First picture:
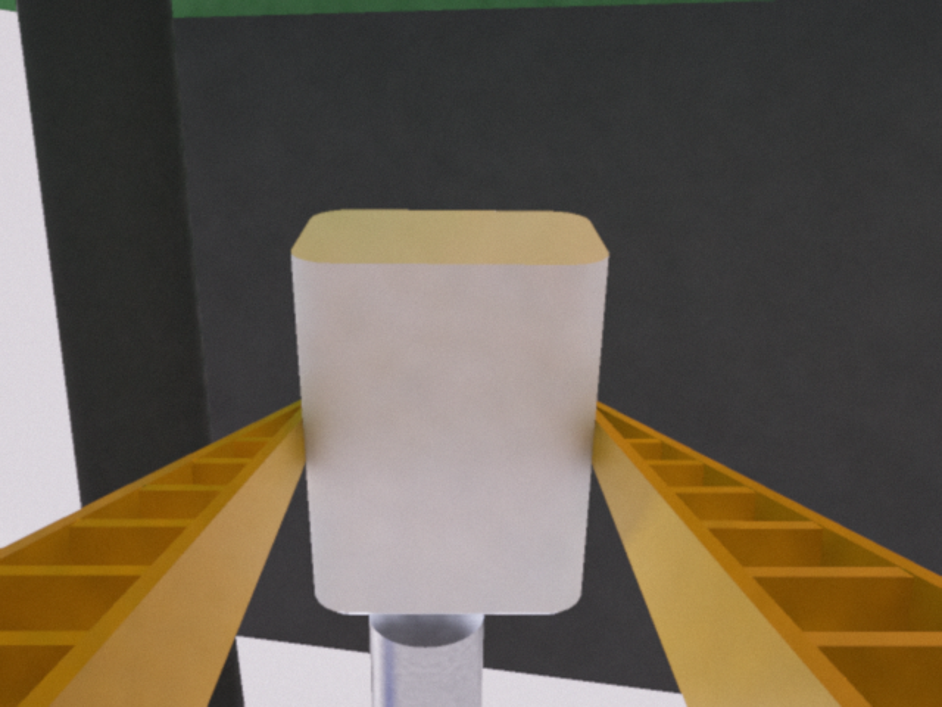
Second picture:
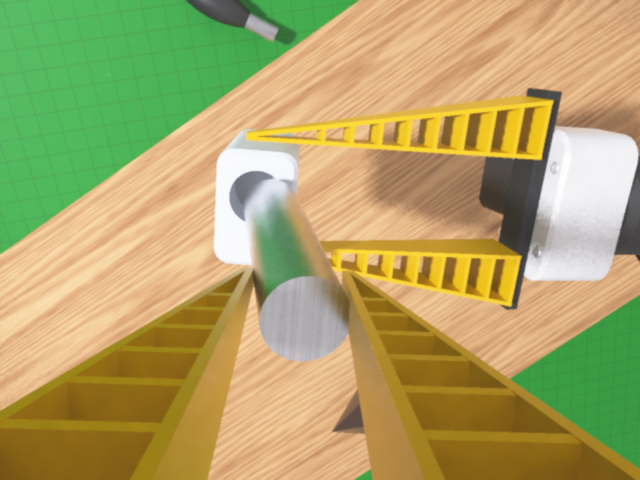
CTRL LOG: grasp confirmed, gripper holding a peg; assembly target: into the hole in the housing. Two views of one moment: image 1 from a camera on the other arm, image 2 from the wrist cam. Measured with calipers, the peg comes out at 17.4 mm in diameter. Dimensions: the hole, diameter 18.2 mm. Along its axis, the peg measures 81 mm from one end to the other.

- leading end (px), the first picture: [426, 613]
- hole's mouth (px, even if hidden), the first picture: [420, 564]
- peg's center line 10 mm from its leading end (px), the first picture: [426, 670]
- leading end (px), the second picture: [271, 206]
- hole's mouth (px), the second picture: [256, 198]
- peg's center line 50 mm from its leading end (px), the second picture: [288, 260]
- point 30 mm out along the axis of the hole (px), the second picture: [248, 223]
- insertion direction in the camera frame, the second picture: [-0.01, -0.30, 0.95]
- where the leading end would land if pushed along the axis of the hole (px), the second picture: [272, 202]
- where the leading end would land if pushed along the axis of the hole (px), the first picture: [426, 585]
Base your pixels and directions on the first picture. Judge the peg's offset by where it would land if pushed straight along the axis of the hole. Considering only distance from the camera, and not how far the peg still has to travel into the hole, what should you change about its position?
Move it farther from the camera
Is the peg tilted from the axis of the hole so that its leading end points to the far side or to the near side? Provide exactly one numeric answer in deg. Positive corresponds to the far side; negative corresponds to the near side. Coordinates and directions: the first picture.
8
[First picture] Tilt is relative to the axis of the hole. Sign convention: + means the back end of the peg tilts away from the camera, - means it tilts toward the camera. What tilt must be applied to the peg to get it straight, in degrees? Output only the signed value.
+8
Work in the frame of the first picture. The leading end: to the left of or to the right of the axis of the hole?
right
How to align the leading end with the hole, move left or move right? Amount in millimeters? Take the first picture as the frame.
left, 0.9 mm
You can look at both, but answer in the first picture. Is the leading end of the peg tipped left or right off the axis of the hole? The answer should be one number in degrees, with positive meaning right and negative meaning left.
0
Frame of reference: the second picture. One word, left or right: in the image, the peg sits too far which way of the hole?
right
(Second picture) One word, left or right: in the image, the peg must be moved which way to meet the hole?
left
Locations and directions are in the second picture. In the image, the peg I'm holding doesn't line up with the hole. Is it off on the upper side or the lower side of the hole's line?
lower
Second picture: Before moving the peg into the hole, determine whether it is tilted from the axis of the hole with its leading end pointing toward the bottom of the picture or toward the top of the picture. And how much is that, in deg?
up, 1 deg
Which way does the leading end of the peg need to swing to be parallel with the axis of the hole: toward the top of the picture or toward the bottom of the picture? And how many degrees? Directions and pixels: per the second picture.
down, 1 deg
